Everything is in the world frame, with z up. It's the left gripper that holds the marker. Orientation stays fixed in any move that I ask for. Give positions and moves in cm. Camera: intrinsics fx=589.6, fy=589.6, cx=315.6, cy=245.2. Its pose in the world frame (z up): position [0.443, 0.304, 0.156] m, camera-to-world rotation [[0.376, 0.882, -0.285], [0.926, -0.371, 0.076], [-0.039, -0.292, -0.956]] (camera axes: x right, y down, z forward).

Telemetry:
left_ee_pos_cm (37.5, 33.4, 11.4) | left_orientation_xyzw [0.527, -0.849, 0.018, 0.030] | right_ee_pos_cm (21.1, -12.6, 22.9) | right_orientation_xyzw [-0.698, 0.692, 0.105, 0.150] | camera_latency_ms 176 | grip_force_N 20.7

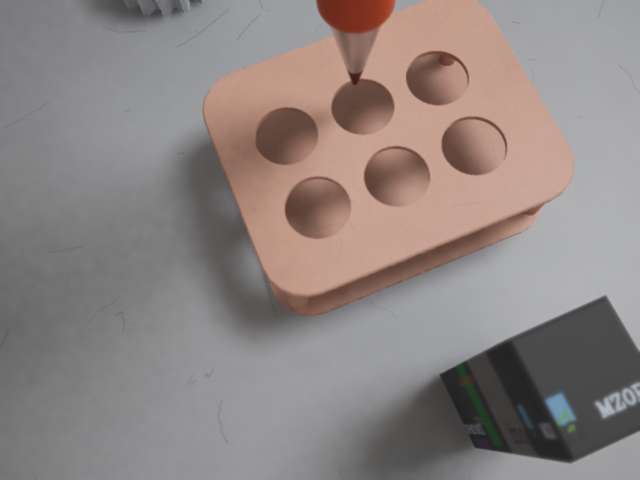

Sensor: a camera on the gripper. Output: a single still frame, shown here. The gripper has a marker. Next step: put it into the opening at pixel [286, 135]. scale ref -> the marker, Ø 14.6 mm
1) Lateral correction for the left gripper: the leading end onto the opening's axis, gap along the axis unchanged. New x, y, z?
(37.6, 31.6, 11.4)
